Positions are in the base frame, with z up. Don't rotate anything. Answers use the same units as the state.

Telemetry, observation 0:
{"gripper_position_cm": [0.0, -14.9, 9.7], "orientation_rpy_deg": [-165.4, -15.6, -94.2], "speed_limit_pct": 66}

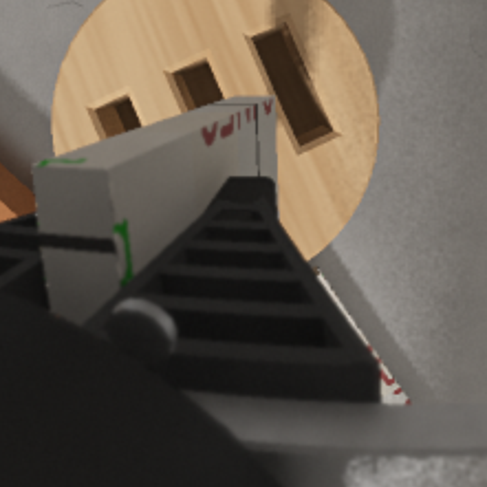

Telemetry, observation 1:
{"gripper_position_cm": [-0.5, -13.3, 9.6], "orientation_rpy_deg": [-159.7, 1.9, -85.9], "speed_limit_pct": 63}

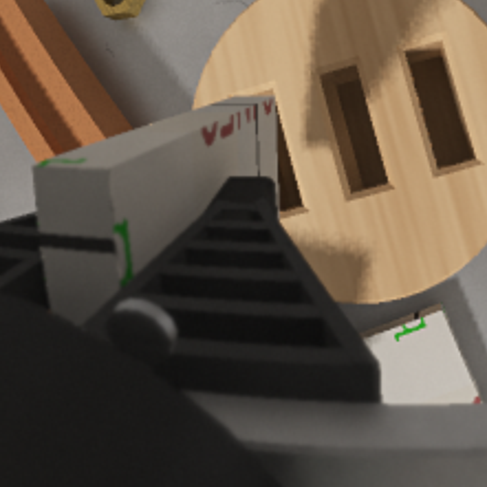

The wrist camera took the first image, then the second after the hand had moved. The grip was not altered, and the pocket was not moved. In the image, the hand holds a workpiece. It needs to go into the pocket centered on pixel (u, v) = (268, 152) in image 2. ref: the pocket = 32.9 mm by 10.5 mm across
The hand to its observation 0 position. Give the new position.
[0.0, -14.9, 9.7]
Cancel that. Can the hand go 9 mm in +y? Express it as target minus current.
[0.0, 0.9, 0.0]
